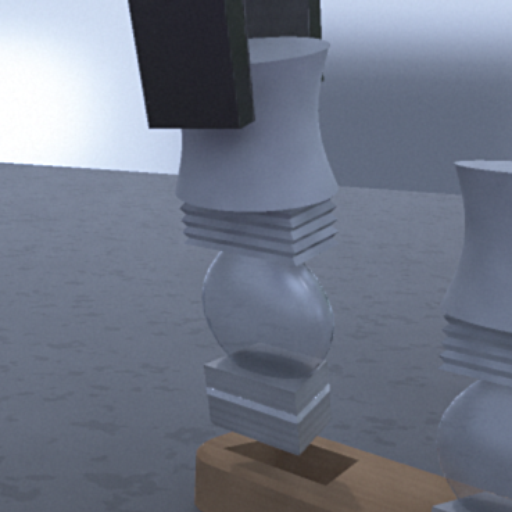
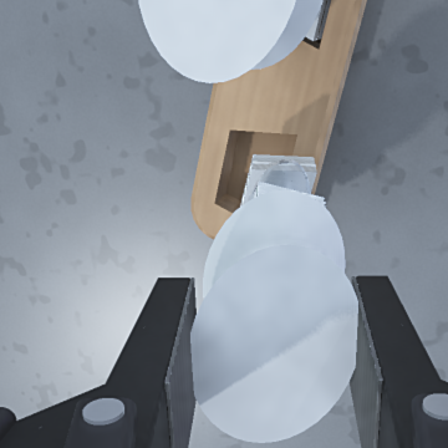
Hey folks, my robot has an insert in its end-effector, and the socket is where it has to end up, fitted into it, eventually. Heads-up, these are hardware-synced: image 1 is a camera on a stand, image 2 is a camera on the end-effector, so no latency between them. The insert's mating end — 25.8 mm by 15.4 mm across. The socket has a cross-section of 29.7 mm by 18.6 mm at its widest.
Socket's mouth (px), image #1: (297, 456)
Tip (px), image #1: (276, 426)
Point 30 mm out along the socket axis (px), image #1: (305, 331)
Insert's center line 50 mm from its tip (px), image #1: (256, 215)
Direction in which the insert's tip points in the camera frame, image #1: [0.14, 0.91, 0.39]
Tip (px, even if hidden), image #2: (272, 194)
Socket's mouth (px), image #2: (253, 176)
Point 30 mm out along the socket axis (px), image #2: (223, 204)
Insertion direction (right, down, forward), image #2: [0.18, -0.37, 0.91]
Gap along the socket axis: 9.2 mm
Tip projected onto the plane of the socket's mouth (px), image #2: (279, 186)
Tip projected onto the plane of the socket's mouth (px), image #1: (273, 464)

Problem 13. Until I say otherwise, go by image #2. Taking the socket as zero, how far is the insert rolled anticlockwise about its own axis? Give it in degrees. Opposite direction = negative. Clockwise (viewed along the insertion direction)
-1.1

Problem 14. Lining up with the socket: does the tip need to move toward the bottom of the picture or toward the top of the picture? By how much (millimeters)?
Up, 2.5 mm

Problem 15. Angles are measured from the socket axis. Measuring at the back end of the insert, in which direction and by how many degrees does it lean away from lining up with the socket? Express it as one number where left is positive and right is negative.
-12.5°

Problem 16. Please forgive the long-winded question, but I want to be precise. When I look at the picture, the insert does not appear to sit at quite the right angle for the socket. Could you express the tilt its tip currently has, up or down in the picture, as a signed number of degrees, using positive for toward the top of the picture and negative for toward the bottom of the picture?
+3.3°

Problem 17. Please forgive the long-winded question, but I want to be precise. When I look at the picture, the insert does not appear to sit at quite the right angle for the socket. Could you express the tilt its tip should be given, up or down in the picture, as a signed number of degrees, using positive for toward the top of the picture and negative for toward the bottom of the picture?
-3.3°

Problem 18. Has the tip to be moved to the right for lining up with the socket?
No

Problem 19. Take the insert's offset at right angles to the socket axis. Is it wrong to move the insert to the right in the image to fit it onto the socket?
Yes

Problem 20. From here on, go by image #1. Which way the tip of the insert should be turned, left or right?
It should be turned to the left.

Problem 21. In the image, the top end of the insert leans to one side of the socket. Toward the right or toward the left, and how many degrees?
Toward the left, 7.7°

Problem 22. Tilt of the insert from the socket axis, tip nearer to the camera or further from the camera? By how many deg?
Further, 10.4°

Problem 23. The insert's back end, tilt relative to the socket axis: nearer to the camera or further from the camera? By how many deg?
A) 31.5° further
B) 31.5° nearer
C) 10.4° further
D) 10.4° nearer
D
